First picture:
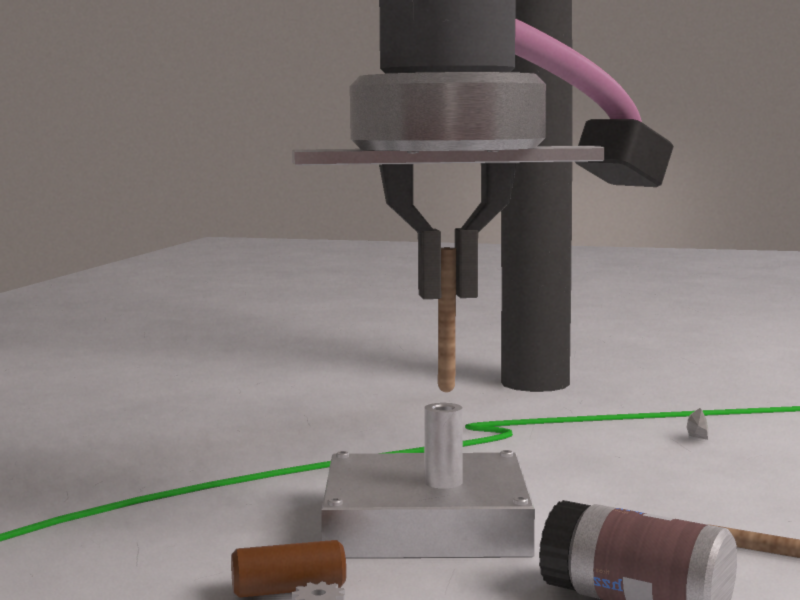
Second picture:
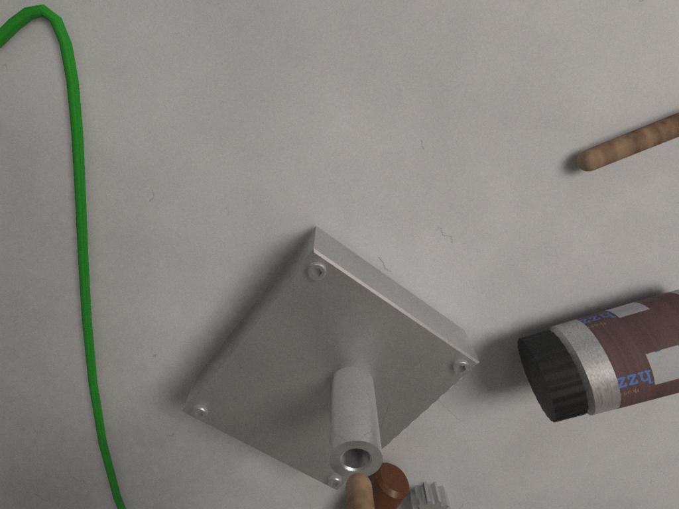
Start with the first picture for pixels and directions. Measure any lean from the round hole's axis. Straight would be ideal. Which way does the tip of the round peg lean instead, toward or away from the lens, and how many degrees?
Away from the lens, 2.0°

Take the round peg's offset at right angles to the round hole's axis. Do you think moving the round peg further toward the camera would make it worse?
No

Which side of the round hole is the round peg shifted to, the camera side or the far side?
The far side, 0.9 mm.

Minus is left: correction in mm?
-1.3 mm

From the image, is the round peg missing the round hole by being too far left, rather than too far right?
No
